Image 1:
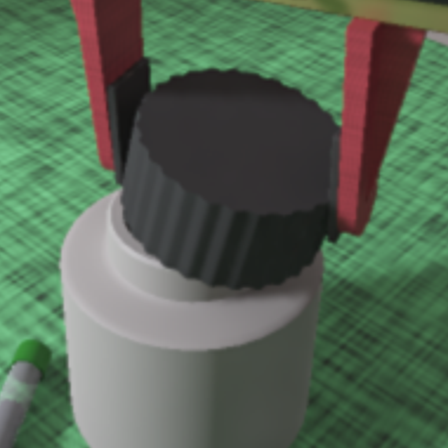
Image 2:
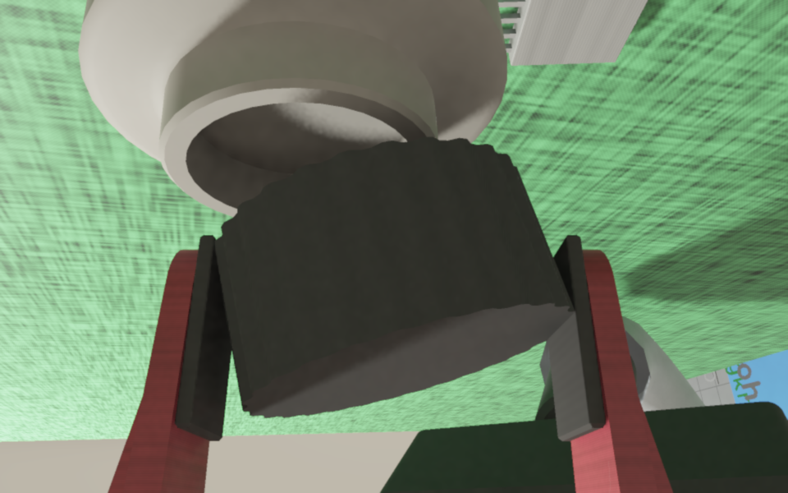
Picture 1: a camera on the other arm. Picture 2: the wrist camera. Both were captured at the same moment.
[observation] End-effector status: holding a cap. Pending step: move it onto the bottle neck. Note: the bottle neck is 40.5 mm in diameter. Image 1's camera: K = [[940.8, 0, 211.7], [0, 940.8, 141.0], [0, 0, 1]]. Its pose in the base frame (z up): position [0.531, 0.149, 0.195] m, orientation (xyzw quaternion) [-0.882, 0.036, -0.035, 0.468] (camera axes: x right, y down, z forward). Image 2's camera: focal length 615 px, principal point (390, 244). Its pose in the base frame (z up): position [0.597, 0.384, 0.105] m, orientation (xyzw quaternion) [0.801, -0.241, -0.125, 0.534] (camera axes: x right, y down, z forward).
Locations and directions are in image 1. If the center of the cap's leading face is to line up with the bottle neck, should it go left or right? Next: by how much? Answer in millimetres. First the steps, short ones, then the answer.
Leading end at (223, 209), bottle neck at (193, 211)
Gap along the axis ≈ 7.4 mm
Pushed straight on, it lands at (222, 235)
Its miss has a component of 29.1 px right
Scale that way ≈ 4.34 px/mm
Offset = 29.1 / 4.34 = 6.7 mm
=> 6.7 mm left
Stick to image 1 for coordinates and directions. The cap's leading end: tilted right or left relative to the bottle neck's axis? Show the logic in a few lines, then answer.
Leading end at (223, 209)
20 mm back along its center line: (243, 142)
If it were straight, that would be at (226, 134)
The difference has a component of 17.4 px right
At about 4.77 px/mm, that's 17.4 / 4.77 = 3.6 mm
Its tail end leans asin(3.6 / 20) = 10° that way, so its leading end points left
=> left
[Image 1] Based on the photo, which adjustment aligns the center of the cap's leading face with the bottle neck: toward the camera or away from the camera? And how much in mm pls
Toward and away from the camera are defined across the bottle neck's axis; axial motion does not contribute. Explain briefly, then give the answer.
Image 1: leading end at (223, 209), bottle neck at (193, 211)
Image 2: leading end at (371, 226), bottle neck at (303, 171)
Let g be the gap along the axis, d the offset away from image 1's camera, and s the offset to the right in image 1
s ≈ 6.7 mm
In image 1 it looks 0.6 mm out along the axis: 0.78 g + 0.62 d - 0.01 s = 0.6
In image 2 it looks 8.2 mm out along the axis: 0.86 g - 0.43 d - 0.27 s = 8.2
Solving: g = 7.5 mm, d = -8.3 mm
=> 8.3 mm away
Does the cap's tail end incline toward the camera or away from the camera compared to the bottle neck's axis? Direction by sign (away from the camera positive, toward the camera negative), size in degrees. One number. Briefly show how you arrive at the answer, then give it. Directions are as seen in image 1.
Leading end at (223, 209)
20 mm back along its center line: (243, 142)
If it were straight, that would be at (226, 134)
The difference has a component of 5.5 px toward the camera
At about 2.65 px/mm, that's 5.5 / 2.65 = 2.1 mm
Its tail end leans asin(2.1 / 20) = 6° that way, so its leading end points away from the camera
=> -6
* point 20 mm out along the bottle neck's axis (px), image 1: (195, 141)
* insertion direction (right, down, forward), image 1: [-0.03, 0.83, 0.56]
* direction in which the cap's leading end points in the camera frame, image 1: [-0.21, 0.75, 0.63]
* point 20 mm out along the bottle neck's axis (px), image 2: (303, 299)
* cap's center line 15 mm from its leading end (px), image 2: (398, 320)
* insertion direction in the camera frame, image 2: [-0.06, -0.92, 0.40]
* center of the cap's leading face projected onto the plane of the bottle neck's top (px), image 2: (369, 183)
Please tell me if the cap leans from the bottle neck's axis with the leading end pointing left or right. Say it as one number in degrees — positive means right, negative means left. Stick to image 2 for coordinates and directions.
-12
